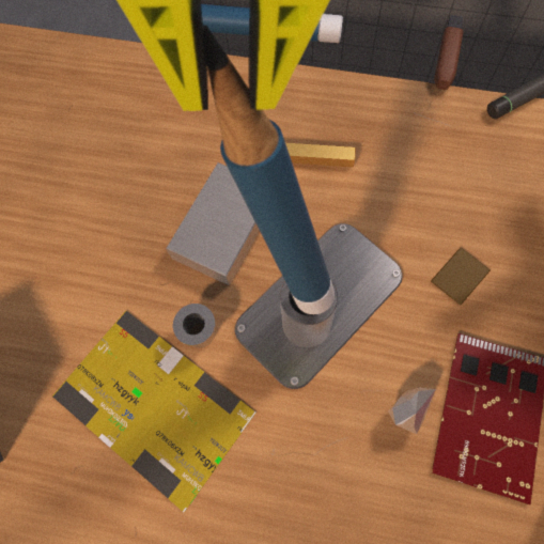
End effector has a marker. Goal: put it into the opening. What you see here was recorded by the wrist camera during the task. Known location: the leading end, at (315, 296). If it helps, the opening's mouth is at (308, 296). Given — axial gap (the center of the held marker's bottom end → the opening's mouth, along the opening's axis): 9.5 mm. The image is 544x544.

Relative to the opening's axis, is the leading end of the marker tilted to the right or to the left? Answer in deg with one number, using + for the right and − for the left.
11

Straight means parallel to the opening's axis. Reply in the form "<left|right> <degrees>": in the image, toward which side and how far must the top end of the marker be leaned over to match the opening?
right 11

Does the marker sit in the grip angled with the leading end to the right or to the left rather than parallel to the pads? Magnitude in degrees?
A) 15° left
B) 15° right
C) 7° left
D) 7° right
B

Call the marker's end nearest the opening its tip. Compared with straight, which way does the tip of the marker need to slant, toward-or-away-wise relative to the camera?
Away from the camera

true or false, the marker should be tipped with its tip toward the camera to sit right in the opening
false

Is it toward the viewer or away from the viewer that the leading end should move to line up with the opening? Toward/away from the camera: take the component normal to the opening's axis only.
Away

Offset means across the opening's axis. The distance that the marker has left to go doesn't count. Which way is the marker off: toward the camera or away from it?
Toward the camera, 2.6 mm.
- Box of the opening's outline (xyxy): [288, 277, 328, 315]
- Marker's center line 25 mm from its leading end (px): (304, 271)
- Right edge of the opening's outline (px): (328, 298)
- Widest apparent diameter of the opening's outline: 40 px
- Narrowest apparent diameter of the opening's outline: 38 px
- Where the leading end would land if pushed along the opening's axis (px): (314, 302)
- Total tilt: 12°
